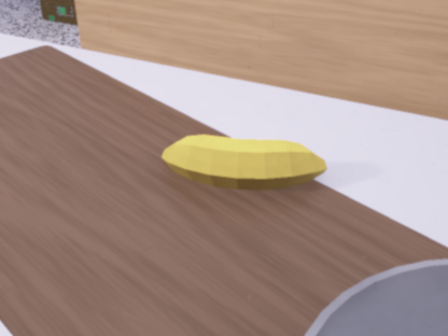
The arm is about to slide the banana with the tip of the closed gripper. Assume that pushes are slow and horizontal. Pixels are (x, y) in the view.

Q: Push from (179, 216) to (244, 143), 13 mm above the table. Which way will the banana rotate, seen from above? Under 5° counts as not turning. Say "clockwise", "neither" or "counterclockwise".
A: clockwise
